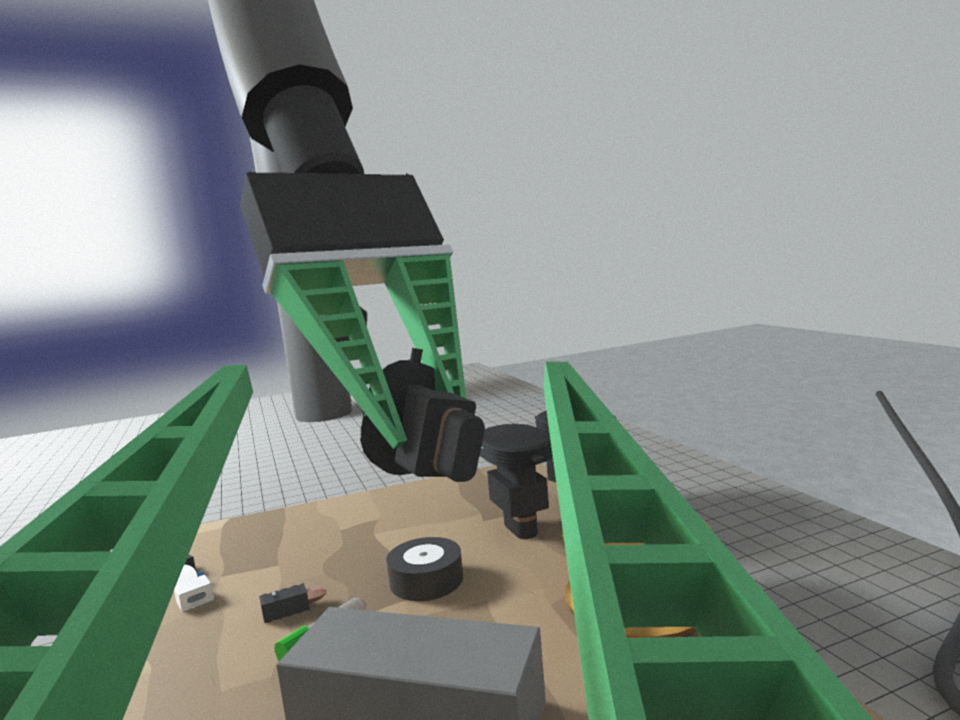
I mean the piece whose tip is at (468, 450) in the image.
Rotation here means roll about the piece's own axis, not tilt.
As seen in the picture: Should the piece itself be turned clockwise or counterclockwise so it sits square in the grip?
counterclockwise
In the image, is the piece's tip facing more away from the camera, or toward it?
toward
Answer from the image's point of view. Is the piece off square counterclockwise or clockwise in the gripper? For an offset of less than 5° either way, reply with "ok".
clockwise
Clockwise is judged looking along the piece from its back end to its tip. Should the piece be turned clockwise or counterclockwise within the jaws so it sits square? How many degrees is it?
15° clockwise
